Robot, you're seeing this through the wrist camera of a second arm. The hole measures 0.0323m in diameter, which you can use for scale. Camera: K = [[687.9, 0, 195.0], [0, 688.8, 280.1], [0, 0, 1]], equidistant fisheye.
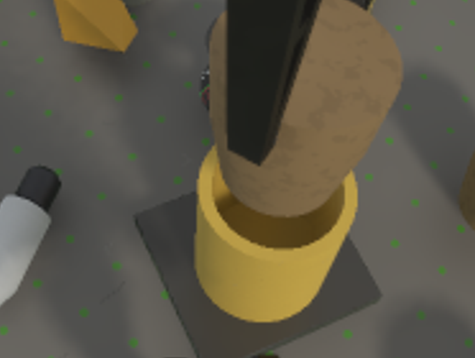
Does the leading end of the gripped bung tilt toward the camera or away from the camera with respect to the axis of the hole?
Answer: Toward
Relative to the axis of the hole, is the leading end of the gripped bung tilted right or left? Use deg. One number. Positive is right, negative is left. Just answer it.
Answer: -1
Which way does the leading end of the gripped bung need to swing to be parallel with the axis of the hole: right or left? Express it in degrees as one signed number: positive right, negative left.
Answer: 1
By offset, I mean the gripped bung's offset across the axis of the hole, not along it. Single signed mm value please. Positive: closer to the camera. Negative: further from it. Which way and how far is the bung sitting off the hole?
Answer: 4.9
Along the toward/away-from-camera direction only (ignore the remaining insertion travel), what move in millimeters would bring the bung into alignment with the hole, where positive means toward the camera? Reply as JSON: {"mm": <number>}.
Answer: {"mm": -4.9}
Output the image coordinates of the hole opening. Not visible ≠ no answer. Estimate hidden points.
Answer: (278, 187)
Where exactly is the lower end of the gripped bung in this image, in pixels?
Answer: (279, 164)
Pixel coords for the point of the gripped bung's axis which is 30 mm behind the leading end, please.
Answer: (303, 71)
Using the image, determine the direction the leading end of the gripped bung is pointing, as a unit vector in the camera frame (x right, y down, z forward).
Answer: [-0.04, 0.41, 0.91]
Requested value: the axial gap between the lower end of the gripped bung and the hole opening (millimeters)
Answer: 17.8 mm
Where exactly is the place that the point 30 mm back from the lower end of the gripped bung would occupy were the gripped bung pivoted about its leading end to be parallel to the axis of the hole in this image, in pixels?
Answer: (300, 76)
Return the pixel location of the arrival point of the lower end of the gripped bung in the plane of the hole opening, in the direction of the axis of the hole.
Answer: (269, 203)
